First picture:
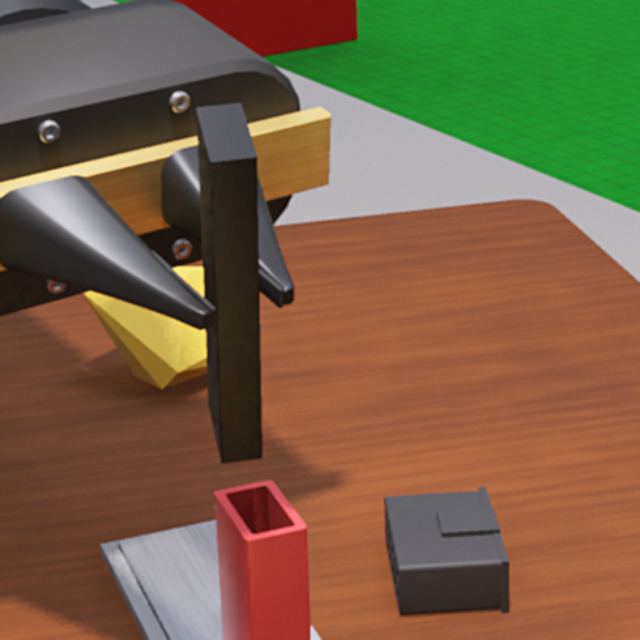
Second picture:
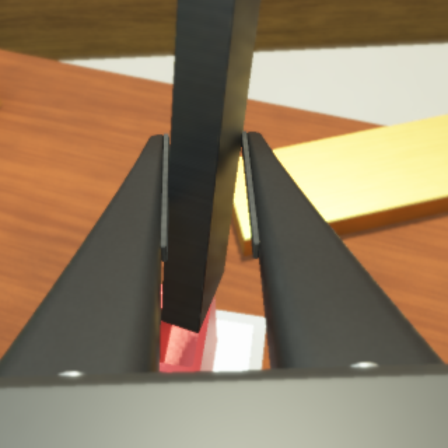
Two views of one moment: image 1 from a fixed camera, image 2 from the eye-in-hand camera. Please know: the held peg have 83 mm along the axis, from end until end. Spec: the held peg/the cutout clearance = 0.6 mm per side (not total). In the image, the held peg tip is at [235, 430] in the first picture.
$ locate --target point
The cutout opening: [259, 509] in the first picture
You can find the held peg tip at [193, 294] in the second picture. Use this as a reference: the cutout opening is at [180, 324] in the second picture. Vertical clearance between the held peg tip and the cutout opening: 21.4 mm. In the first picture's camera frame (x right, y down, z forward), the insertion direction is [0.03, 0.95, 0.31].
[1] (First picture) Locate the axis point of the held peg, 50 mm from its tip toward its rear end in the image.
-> [229, 258]
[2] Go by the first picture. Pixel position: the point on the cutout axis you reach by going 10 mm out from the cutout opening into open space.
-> [257, 471]
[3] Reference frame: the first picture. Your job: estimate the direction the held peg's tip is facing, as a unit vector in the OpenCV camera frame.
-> [-0.01, 0.82, 0.57]
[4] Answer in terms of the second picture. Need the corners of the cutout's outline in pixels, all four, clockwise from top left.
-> [169, 284], [206, 289], [192, 367], [152, 361]
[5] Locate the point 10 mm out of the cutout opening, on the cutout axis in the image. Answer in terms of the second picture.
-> [177, 309]
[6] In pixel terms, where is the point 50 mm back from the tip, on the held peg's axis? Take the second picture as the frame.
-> [209, 128]
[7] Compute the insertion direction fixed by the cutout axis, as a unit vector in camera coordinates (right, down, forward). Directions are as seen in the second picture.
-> [0.06, 0.64, 0.76]
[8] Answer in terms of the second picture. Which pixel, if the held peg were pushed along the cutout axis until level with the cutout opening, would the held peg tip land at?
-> [198, 327]
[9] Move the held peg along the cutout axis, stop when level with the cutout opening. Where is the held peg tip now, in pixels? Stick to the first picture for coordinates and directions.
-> [239, 513]
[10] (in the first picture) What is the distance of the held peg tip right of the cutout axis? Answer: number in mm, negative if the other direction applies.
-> -4.8
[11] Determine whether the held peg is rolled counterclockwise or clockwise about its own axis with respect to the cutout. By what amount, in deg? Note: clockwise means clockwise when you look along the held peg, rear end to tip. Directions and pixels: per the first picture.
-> Clockwise, 9 degrees
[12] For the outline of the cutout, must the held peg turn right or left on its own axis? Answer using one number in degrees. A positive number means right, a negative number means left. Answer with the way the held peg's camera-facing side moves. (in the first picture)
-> 9
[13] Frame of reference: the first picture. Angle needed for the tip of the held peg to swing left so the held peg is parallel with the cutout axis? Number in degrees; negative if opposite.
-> -1
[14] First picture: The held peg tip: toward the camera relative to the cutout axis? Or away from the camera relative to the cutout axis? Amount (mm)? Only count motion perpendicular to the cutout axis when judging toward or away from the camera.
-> Toward, 1.5 mm
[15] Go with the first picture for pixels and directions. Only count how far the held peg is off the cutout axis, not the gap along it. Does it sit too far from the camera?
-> No.
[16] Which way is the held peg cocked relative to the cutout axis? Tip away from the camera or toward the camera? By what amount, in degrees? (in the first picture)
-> Away, 17 degrees
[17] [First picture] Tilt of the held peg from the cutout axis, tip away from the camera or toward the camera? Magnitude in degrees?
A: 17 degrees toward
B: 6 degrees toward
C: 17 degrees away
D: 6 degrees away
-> C
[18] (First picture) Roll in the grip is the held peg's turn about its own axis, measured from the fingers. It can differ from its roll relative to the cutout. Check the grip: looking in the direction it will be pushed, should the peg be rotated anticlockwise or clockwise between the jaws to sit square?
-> It should be rotated anticlockwise between the jaws.
